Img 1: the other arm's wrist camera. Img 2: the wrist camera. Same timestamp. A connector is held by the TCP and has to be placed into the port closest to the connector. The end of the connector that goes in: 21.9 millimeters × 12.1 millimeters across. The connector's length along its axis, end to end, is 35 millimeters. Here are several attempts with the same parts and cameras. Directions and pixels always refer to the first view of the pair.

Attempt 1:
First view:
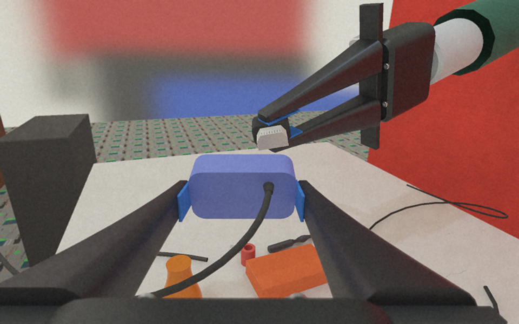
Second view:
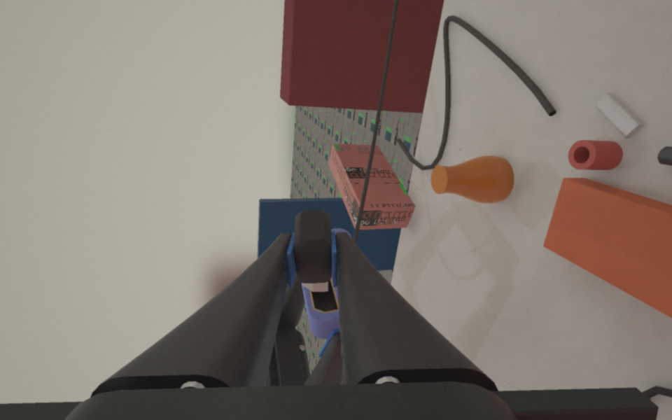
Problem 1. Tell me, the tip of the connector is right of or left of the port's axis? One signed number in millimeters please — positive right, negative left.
4.7
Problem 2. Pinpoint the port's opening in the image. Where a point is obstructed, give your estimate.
(267, 166)
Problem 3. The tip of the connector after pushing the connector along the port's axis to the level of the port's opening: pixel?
(274, 161)

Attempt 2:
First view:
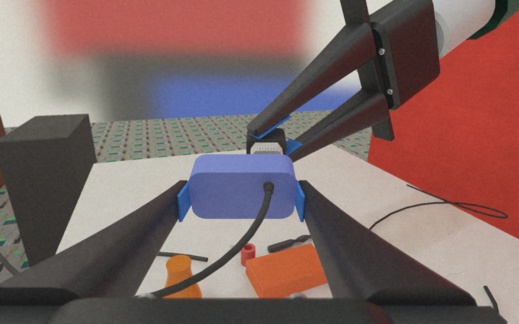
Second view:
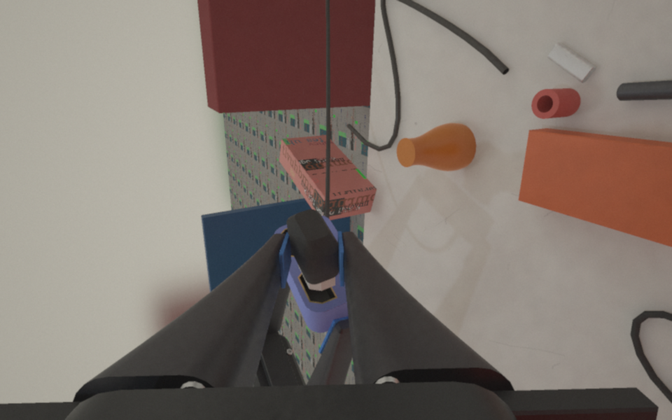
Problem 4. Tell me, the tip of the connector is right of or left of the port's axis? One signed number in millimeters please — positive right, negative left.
0.0
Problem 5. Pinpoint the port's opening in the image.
(267, 166)
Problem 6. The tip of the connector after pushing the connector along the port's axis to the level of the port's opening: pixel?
(267, 166)

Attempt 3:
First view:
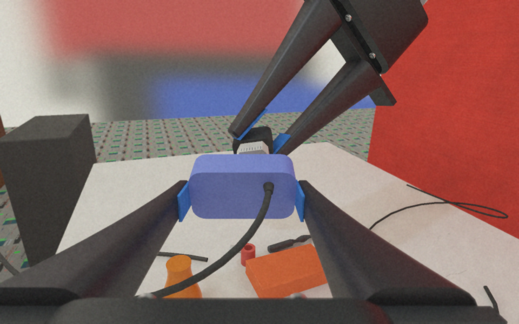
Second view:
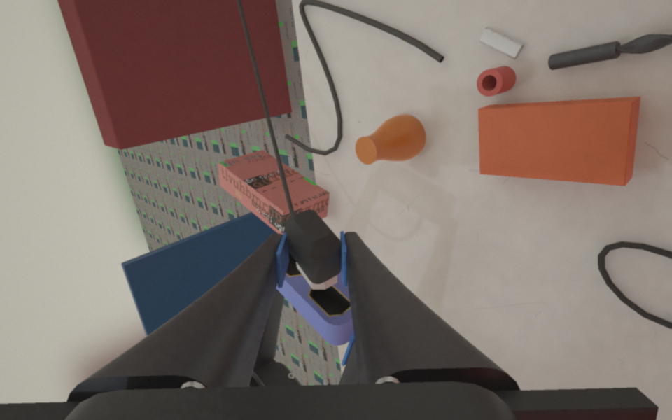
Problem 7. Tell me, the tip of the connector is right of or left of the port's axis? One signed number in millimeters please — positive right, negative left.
-9.7
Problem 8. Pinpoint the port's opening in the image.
(267, 166)
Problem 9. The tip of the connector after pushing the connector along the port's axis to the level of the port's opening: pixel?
(252, 167)
